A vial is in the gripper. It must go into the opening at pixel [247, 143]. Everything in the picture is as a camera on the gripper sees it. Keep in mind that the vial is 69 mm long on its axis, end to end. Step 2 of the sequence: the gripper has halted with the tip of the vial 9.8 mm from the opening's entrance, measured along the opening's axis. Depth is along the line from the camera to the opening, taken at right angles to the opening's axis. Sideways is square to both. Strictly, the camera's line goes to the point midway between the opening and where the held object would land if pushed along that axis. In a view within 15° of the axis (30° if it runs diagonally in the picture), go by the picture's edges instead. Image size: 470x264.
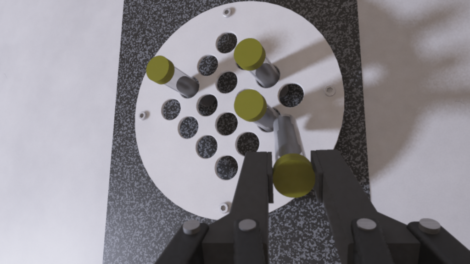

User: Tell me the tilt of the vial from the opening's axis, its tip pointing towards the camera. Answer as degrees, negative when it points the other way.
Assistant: -30
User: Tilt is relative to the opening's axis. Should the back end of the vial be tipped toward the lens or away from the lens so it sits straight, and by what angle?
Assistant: Away from the lens, 30°
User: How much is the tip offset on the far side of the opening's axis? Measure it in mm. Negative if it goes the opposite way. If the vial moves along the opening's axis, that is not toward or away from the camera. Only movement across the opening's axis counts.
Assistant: -18
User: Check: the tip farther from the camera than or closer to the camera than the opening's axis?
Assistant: Closer
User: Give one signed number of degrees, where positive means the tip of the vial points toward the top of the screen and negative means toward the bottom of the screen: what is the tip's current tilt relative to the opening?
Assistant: 17
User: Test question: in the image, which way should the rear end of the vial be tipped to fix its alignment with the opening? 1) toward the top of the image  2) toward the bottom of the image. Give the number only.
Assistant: 1
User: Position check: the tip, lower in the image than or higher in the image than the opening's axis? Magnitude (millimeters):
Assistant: 22 mm higher
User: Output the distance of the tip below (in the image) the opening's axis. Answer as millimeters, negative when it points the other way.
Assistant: -22
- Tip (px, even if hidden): (285, 124)
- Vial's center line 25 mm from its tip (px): (287, 139)
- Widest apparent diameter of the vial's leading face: 21 px
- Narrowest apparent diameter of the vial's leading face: 20 px
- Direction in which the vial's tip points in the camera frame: [0.10, -0.33, 0.94]
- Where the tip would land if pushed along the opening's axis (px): (288, 127)
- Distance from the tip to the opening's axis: 28 mm
